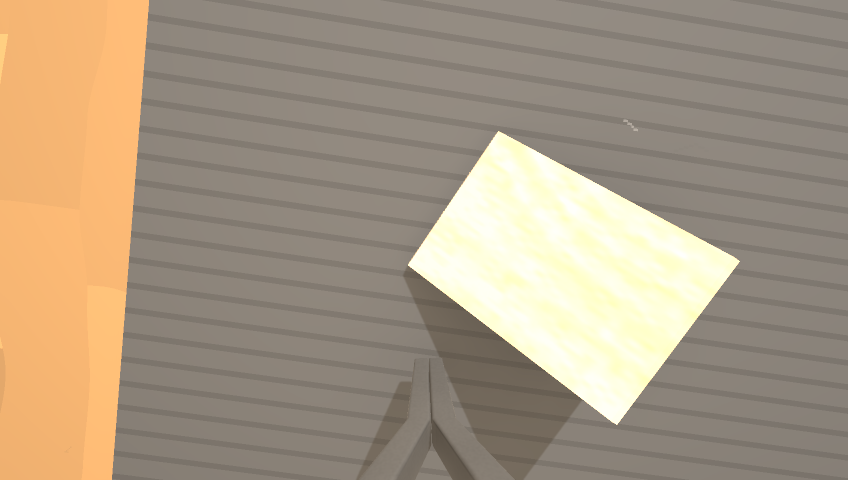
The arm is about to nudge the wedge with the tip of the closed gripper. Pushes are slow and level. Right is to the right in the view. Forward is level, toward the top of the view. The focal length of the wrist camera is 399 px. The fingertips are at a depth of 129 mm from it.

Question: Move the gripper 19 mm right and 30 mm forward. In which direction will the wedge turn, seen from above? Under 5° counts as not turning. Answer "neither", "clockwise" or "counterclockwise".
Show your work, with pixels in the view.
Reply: The push goes from (428, 370) to (488, 281).
In the view, it goes mostly up.
The center of mass is at (568, 276). Projected to the push's height, it's at (564, 274).
The push's line passes left of the center of mass.
Pushing up, left of the center of mass, turns it clockwise.
Answer: clockwise
